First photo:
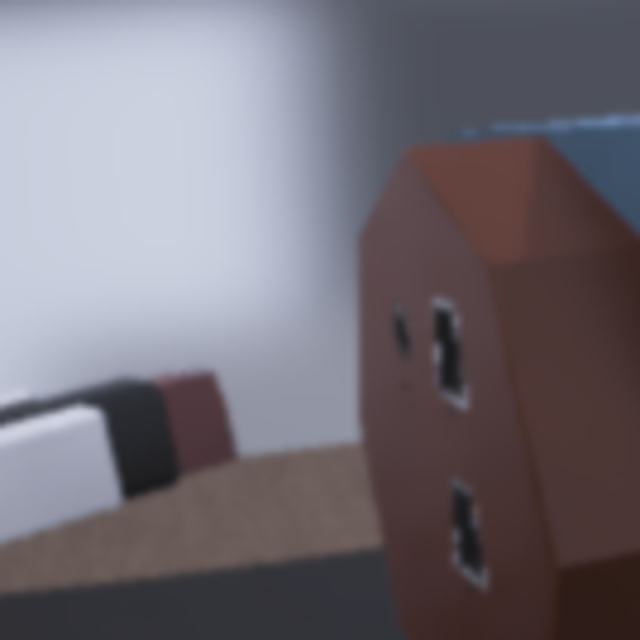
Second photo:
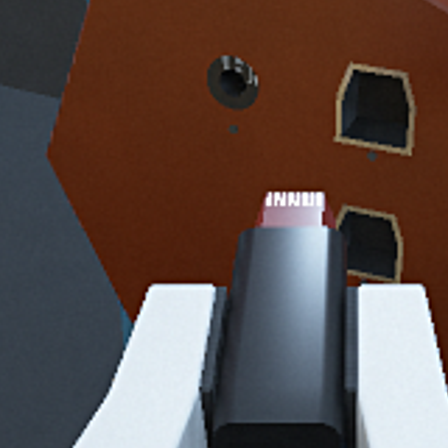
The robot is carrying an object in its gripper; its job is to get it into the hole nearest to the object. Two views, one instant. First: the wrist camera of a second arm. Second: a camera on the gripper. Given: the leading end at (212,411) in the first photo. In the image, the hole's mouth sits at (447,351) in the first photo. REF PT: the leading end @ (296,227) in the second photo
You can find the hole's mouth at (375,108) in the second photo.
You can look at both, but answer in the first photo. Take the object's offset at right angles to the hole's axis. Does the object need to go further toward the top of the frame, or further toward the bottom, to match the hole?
Further toward the top
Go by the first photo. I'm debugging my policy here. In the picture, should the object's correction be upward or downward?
Upward
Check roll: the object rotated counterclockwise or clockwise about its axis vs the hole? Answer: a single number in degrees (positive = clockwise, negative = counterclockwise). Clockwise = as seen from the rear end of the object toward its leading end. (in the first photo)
-2.0
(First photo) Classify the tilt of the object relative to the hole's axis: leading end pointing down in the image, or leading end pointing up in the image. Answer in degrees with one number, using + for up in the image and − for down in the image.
8.1
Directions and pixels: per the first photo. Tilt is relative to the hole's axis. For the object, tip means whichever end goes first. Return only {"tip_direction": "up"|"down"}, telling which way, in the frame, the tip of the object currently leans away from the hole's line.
{"tip_direction": "up"}
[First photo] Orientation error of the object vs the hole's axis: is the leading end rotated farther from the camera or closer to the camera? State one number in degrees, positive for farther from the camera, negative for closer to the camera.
17.2
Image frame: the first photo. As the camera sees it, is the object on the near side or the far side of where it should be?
the far side
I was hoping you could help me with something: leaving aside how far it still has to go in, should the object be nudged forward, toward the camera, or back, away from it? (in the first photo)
forward
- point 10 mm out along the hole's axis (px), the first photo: (391,359)
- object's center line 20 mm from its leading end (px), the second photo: (290,302)
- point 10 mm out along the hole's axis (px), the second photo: (360,129)
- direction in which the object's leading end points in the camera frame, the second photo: [0.00, -0.66, 0.75]
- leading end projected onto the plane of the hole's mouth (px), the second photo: (368,131)
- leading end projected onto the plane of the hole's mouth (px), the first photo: (448,380)
